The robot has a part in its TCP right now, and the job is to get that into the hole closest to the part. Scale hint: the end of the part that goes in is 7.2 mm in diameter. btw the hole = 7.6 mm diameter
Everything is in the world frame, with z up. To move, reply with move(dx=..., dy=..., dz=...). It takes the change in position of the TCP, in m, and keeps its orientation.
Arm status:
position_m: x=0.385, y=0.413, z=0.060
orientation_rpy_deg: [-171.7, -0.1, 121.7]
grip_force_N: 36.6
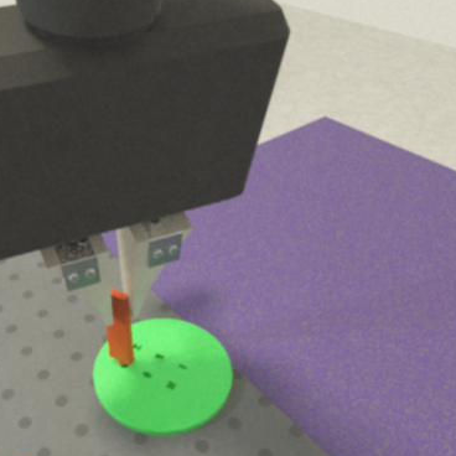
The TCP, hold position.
move(dx=0.000, dy=0.000, dz=0.000)

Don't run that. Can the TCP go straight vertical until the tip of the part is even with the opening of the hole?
move(dx=0.000, dy=0.000, dz=-0.002)
